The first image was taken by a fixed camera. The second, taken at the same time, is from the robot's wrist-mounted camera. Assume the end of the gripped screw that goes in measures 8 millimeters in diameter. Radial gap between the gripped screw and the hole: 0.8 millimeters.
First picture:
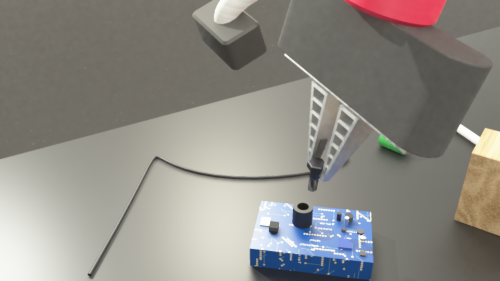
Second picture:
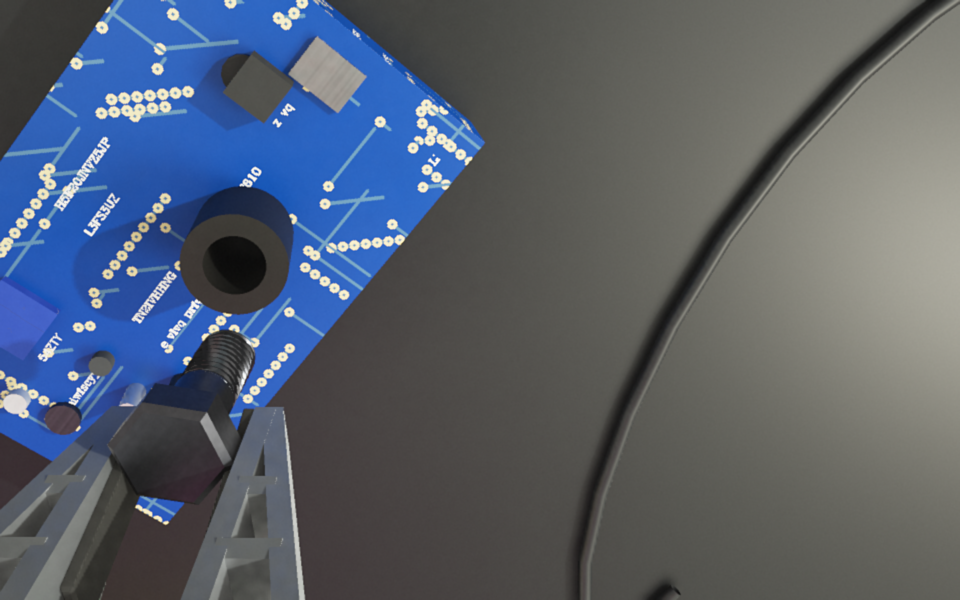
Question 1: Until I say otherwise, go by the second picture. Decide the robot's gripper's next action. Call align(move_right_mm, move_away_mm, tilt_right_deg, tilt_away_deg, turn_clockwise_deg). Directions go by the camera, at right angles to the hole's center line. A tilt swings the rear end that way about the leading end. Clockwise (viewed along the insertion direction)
align(-2.6, -7.4, 7, -3, 0)
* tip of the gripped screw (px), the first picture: (312, 188)
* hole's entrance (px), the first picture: (303, 206)
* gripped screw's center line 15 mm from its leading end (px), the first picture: (314, 174)
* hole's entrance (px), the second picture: (234, 265)
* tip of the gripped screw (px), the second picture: (228, 353)
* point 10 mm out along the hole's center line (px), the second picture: (227, 288)
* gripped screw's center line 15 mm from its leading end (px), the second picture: (199, 404)
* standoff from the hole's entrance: 15.0 mm
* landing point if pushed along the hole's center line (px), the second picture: (239, 313)
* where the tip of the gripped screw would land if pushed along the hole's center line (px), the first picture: (311, 203)
